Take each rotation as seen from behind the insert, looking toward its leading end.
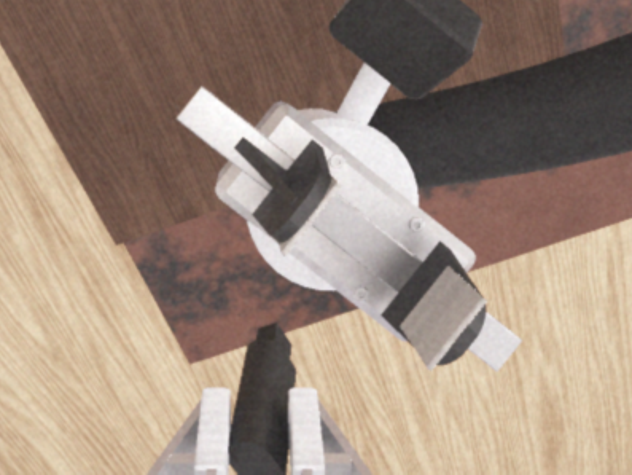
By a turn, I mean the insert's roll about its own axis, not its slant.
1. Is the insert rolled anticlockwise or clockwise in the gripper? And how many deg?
29° anticlockwise
